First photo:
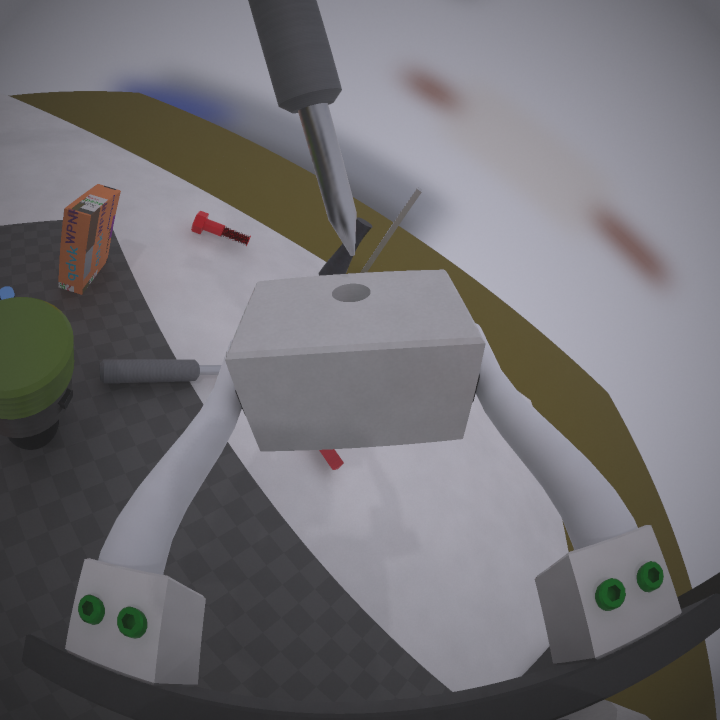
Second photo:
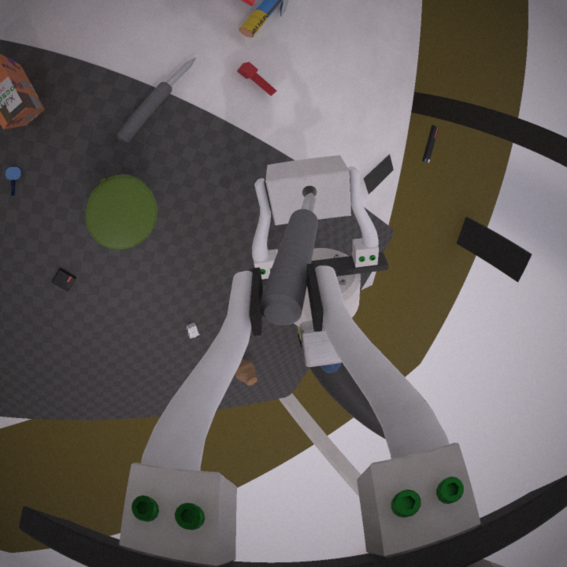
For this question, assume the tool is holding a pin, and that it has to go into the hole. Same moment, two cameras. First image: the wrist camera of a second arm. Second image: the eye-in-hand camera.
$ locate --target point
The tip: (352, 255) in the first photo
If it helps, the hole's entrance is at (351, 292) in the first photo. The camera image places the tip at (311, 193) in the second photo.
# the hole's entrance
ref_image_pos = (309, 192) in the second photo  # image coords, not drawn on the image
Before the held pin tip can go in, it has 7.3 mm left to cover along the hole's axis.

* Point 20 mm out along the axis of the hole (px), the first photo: (345, 199)
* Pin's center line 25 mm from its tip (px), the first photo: (321, 138)
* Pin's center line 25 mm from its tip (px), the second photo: (306, 213)
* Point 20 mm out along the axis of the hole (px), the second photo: (313, 209)
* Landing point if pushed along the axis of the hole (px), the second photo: (310, 187)
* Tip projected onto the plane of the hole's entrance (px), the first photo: (354, 285)

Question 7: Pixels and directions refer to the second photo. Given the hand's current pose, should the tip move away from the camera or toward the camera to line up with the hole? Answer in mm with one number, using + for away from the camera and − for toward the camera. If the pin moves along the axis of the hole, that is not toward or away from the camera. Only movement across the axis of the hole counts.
2.8

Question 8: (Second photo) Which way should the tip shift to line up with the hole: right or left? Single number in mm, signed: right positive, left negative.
-1.0

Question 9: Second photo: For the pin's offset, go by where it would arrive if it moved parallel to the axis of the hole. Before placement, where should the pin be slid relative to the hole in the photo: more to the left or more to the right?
It should be slid more to the left.

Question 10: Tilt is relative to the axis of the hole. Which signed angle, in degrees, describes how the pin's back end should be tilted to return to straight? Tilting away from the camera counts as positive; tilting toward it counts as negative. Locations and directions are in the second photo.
+6°

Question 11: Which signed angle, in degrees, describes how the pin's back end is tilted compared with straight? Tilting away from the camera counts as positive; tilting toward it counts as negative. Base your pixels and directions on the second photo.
-6°

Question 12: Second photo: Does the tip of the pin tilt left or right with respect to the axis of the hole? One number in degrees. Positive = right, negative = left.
10

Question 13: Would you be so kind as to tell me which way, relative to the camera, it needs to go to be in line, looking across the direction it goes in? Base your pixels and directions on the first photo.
Toward the camera
